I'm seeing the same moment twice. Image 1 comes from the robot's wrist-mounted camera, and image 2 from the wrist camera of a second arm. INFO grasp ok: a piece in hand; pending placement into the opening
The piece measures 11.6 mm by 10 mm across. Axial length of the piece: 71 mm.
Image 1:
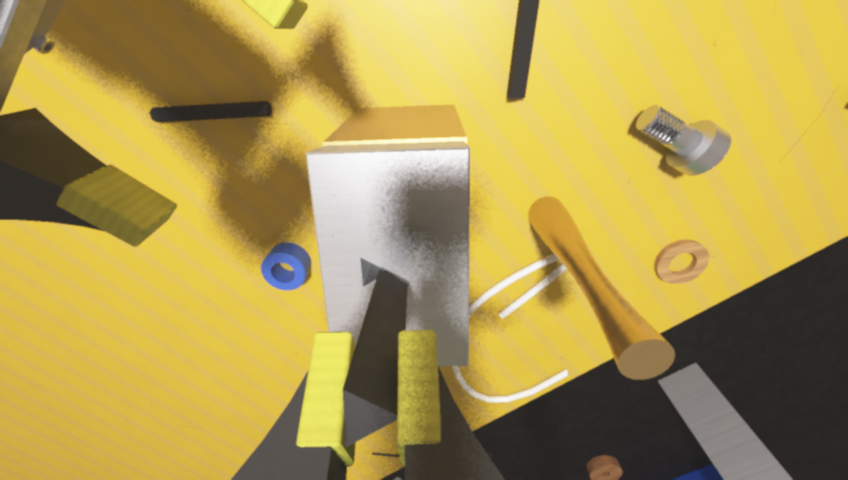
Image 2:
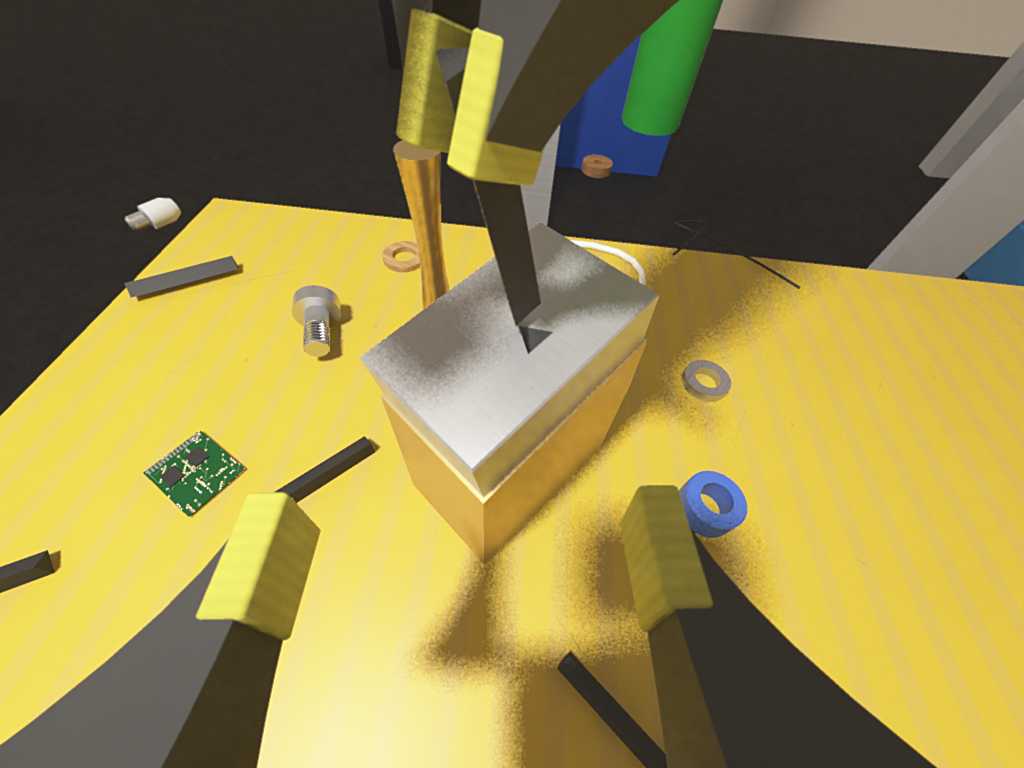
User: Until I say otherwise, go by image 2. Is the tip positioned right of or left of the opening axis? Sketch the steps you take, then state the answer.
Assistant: Tip at (521, 309), opening at (533, 337)
Gap along the axis ≈ 6.0 mm
Pushed straight in, it lands at (521, 321)
Its miss has a component of 10.7 px left
Scale that way ≈ 3.03 px/mm
Offset = 10.7 / 3.03 = 3.5 mm
Answer: Left
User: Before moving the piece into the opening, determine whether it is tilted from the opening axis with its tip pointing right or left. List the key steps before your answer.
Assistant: Tip at (521, 309)
50 mm back along its center line: (486, 168)
If it were straight, that would be at (512, 159)
The difference has a component of 26.6 px left
At about 4.62 px/mm, that's 26.6 / 4.62 = 5.8 mm
Its rear end leans asin(5.8 / 50) = 7° that way, so its tip points right
Answer: Right
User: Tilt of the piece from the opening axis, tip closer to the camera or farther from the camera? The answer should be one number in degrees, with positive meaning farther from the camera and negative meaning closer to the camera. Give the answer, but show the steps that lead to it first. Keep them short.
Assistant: If it were straight, the piece would be seen about 40° from end-on
It's seen about 38° from end-on
Its rear end leans 40 - 38 = 2° closer to the camera, so its tip points farther from the camera
Answer: 2
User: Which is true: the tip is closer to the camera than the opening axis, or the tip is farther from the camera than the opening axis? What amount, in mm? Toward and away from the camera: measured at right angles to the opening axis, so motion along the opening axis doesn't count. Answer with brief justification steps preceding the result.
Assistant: Image 2: tip at (521, 309), opening at (533, 337)
Image 1: tip at (389, 284), opening at (370, 272)
Let g be the gap along the axis, d the offset away from image 2's camera, and s the offset to the right in image 2
s ≈ -3.5 mm
In image 2 it looks 9.0 mm out along the axis: 0.59 g + 0.81 d + 0.02 s = 9.0
In image 1 it looks 7.6 mm across the axis (right is positive): 0.93 d - 0.36 s = 7.6
Solving: g = 6.0 mm, d = 6.8 mm
Answer: 6.8 mm farther
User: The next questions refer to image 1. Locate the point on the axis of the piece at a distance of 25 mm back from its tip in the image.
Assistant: (383, 312)
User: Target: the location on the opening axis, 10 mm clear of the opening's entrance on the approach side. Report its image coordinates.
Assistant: (366, 283)
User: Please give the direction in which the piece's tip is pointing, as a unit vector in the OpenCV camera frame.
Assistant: [-0.01, -0.20, 0.98]
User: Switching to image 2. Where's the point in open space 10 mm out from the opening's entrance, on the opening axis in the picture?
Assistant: (532, 317)
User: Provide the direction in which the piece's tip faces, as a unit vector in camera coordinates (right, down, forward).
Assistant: [0.17, 0.45, 0.88]
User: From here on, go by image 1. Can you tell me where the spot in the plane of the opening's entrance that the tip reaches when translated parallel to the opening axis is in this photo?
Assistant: (390, 277)
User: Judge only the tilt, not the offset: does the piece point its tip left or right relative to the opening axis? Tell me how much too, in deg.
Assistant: 0°
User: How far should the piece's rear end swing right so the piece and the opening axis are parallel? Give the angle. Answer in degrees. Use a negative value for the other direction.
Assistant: 0
